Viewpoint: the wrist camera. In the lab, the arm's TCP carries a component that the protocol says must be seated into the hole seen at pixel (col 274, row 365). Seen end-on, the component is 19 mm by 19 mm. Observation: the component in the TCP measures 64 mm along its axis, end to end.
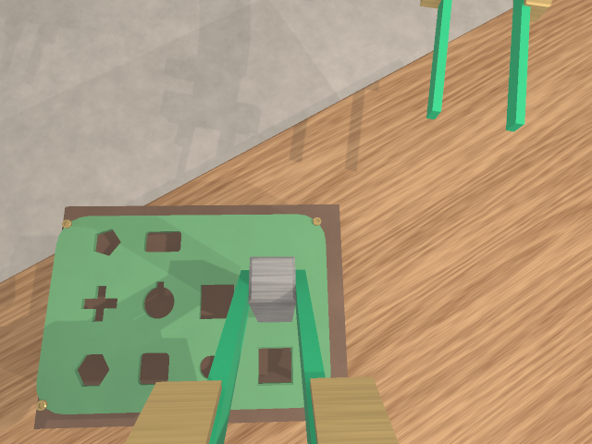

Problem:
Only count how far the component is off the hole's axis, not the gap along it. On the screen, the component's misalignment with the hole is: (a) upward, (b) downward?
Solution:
(a) upward
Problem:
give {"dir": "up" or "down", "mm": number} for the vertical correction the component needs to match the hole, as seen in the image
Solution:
{"dir": "down", "mm": 36.3}
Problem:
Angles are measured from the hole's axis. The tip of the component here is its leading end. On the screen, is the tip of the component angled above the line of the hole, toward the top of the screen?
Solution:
No
